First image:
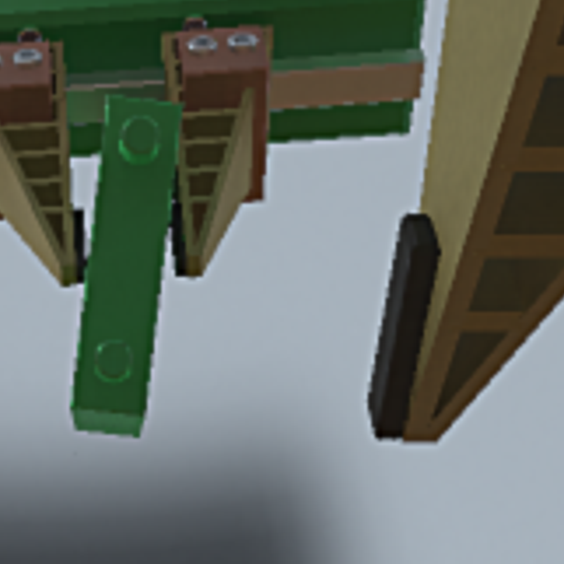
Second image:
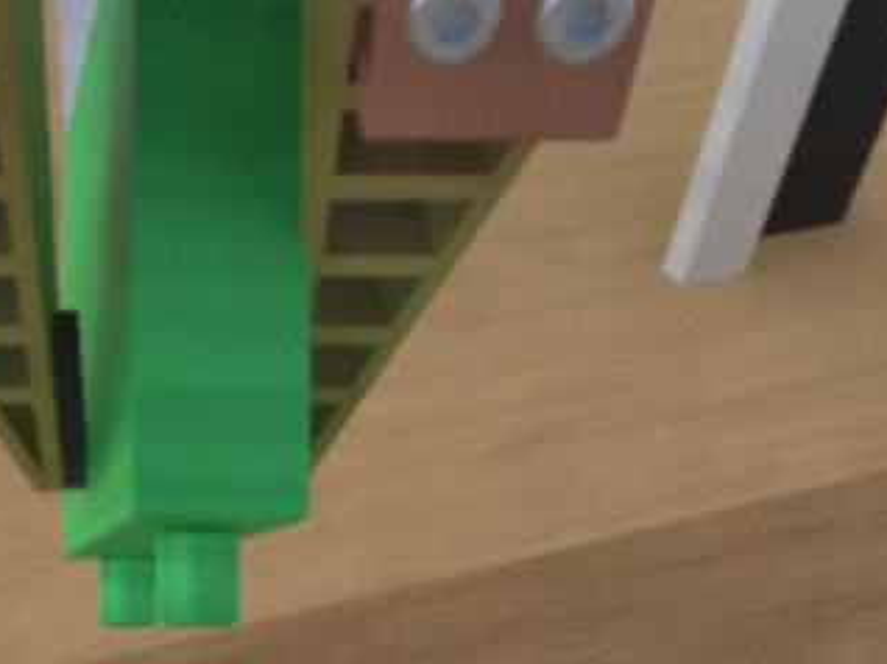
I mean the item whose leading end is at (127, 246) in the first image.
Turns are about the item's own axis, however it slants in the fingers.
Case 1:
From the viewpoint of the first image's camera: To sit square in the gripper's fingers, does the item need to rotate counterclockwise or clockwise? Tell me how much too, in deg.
Counterclockwise, 10.4°
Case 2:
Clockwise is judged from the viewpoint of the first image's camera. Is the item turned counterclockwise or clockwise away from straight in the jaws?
Clockwise
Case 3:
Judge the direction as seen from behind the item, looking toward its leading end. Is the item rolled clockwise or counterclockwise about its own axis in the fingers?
Counterclockwise
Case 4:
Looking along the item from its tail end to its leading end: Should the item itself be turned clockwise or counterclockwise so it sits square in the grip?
Clockwise
